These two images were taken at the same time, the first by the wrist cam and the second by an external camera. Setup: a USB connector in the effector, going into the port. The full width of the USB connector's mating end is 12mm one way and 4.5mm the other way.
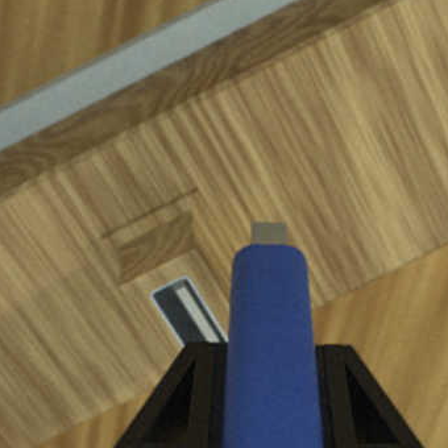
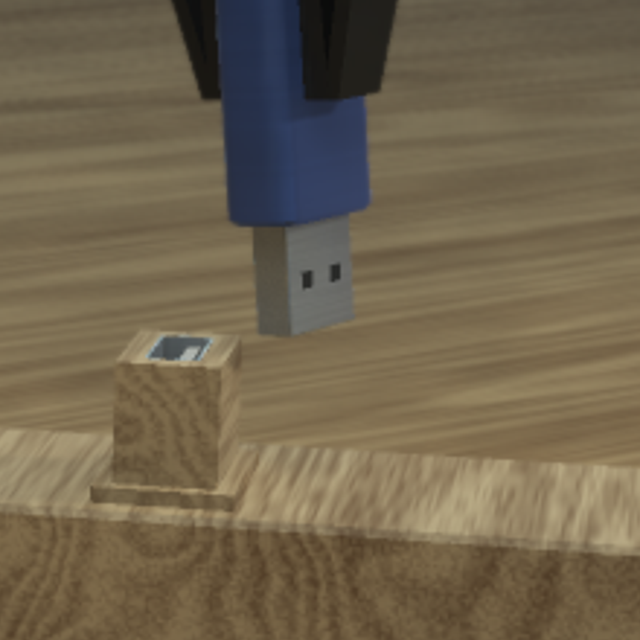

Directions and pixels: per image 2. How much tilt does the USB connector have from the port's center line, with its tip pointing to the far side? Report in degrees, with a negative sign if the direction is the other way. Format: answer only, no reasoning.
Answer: -2

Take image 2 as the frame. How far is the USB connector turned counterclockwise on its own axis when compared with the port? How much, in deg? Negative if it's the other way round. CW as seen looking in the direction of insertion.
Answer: -28

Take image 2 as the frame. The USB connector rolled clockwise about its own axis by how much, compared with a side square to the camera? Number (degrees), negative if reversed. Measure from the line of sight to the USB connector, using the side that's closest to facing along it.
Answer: 35

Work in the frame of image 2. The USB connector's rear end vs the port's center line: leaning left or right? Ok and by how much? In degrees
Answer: left, 5°

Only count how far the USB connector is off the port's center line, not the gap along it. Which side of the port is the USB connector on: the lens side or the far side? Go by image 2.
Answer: the far side
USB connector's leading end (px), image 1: (267, 264)
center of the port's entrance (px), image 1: (192, 322)
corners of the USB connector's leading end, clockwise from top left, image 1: (251, 220), (287, 222), (283, 305), (249, 304)
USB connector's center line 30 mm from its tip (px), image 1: (269, 396)
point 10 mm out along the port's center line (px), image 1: (194, 361)
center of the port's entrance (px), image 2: (179, 348)
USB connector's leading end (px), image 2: (306, 328)
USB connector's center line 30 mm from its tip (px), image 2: (290, 47)
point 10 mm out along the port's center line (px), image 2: (182, 255)
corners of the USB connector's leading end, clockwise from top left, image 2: (256, 336), (320, 318), (355, 320), (292, 338)
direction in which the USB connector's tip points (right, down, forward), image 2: [0.07, 0.99, 0.13]
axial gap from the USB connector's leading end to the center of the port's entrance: 2.2 mm
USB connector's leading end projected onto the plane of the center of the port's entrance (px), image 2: (305, 348)
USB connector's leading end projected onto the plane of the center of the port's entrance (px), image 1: (266, 256)
